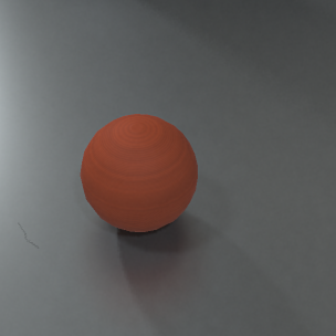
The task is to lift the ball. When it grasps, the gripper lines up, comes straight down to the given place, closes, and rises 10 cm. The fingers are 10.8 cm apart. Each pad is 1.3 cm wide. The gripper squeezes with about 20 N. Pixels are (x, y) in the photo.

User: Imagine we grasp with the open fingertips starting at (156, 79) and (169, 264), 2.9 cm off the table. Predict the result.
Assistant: It's held firmly, and lifts cleanly.
